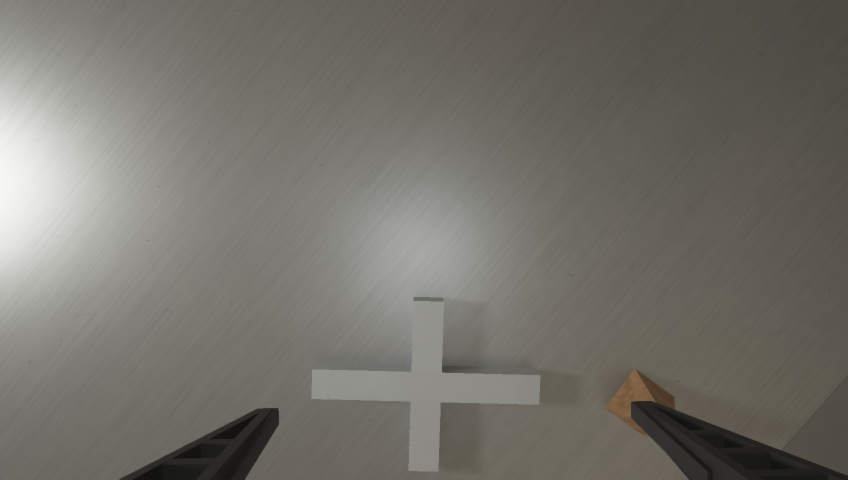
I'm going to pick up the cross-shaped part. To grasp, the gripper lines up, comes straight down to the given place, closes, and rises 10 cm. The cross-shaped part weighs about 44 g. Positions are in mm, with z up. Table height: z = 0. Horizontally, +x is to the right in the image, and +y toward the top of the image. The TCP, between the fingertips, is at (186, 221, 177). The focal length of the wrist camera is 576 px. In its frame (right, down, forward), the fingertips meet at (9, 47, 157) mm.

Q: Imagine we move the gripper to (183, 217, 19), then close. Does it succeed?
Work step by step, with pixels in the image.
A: Open fingertips: (343, 317) and (518, 315)
Their height above the table: 19 mm
Way in: clear.
Between the pads: nothing. They close 5 mm short of it.
Answer: No
